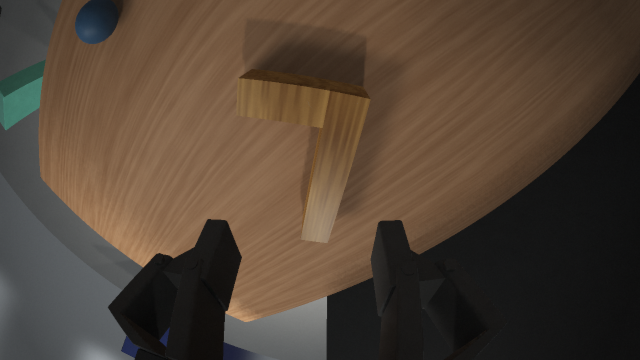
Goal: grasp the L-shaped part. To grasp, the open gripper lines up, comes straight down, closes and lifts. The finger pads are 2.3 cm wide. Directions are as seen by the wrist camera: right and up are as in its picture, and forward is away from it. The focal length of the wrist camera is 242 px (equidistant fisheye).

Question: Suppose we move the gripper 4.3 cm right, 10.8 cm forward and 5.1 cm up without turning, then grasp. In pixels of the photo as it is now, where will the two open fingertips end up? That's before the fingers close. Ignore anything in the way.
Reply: [327, 150] and [394, 150]

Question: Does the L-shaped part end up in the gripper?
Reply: No

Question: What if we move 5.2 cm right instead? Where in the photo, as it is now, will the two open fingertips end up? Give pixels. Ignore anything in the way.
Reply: [359, 242] and [478, 233]

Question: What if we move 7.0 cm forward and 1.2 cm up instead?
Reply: [268, 199] and [351, 199]
